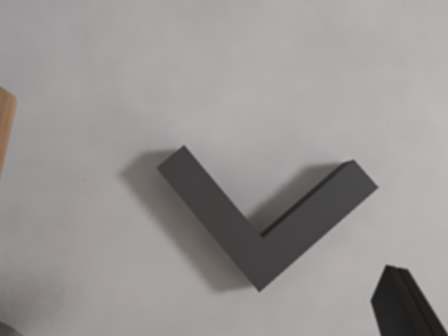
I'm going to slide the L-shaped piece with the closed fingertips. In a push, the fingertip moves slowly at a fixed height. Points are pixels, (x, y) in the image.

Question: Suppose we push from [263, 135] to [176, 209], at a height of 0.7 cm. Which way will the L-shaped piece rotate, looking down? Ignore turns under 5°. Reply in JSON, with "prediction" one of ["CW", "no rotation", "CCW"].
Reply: {"prediction": "CCW"}
